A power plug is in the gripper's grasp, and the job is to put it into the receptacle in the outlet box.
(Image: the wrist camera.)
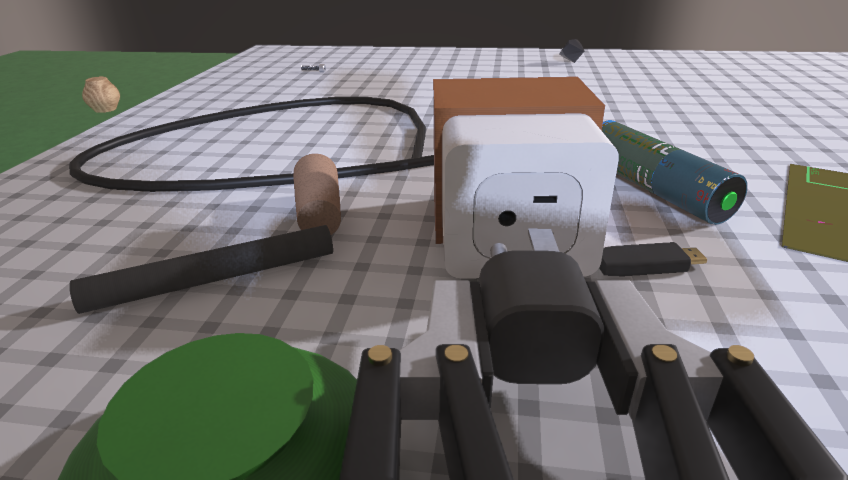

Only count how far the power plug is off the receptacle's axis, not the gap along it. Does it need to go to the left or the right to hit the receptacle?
right
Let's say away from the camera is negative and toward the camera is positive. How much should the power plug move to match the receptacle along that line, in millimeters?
+0.9 mm
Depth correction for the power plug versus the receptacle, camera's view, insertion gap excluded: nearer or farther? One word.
nearer
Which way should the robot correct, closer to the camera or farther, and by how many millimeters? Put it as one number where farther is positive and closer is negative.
-0.9 mm
